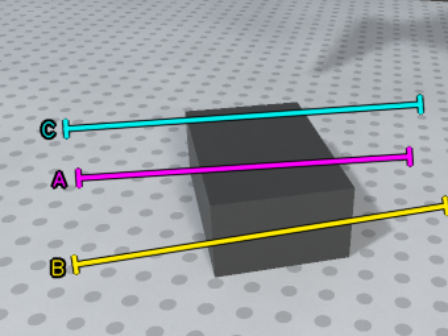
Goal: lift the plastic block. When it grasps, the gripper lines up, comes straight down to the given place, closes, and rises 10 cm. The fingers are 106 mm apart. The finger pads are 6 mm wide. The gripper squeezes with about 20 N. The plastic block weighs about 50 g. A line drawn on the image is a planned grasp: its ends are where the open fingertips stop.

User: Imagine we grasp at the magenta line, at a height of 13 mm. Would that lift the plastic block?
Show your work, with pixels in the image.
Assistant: Open fingertips: (78, 178) and (409, 156)
Way in: clear.
The fingers overlap it by 11 mm from their tips.
Width at the pads: 39 mm
Once gripped, the pads press on it about 5° from head-on.
Weight: about 50 g
Center of mass: (261, 179), 6 mm horizontally from the middle of where it's gripped
The pads can hold that.
Answer: Yes.
